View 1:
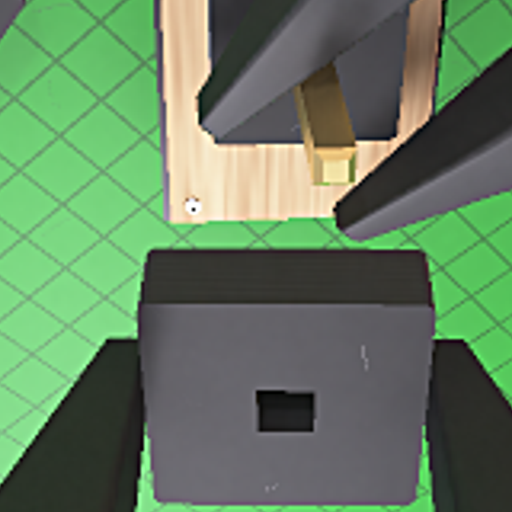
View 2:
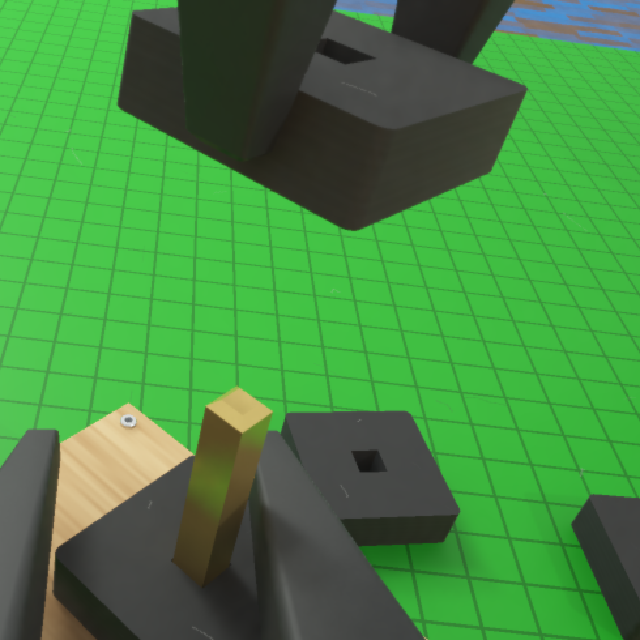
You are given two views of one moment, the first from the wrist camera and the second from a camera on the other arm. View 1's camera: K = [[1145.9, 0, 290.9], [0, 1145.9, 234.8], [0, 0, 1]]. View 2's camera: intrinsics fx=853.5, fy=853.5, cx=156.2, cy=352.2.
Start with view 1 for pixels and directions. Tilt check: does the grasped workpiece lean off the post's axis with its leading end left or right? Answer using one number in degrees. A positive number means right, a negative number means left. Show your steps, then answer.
Leading end at (286, 352)
10 mm back along its center line: (285, 397)
If it were straight, that would be at (292, 397)
The difference has a component of 6.8 px left
At about 6.7 px/mm, that's 6.8 / 6.7 = 1.0 mm
Its back end leans asin(1.0 / 10) = 6° that way, so its leading end points right
So: 6
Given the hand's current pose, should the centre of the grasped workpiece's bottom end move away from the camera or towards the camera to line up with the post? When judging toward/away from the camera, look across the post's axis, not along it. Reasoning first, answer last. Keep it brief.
View 1: leading end at (286, 352), post at (336, 171)
View 2: leading end at (308, 139), post at (241, 401)
Let g be the gap along the axis, d the offset away from view 1's camera, and s the offset to the right in view 1
s ≈ -14.0 mm
In view 1 it looks 25.6 mm out along the axis: 0.56 g + 0.83 d + 0.05 s = 25.6
In view 2 it looks 0.3 mm across the axis (right is positive): -0.94 d - 0.35 s = 0.3
Solving: g = 39.7 mm, d = 4.9 mm
So: Towards
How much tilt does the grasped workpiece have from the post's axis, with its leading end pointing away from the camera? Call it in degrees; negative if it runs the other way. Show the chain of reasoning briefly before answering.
If it were straight, the grasped workpiece would be seen about 43° from end-on
It's seen about 42° from end-on
Its back end leans 43 - 42 = 1° towards the camera, so its leading end points away from the camera
So: 1
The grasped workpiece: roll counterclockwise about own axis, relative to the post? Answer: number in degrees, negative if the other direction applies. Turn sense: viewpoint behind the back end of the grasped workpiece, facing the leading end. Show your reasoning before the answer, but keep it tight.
Across its leading end, its midline runs from (153, 351) to (418, 353)
Matched to the post, that would run from (153, 350) to (418, 355)
So it's rolled about 1° counterclockwise
So: 1
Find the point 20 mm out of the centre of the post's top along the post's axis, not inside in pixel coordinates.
(351, 237)
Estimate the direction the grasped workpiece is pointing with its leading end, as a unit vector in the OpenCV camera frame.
[0.00, -0.59, 0.80]
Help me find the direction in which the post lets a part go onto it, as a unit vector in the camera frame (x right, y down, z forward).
[-0.10, -0.59, 0.80]
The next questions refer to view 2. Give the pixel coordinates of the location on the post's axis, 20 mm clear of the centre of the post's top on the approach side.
(265, 303)
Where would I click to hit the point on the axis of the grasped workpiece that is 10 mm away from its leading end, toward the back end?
(329, 72)
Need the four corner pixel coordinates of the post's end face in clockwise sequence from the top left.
(221, 399), (239, 388), (260, 403), (242, 415)
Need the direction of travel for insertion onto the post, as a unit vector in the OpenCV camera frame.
[-0.12, 0.76, 0.64]
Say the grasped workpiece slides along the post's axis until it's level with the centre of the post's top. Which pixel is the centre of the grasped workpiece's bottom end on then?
(256, 347)
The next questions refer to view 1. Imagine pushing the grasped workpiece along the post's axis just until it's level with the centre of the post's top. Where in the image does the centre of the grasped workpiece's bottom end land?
(264, 207)
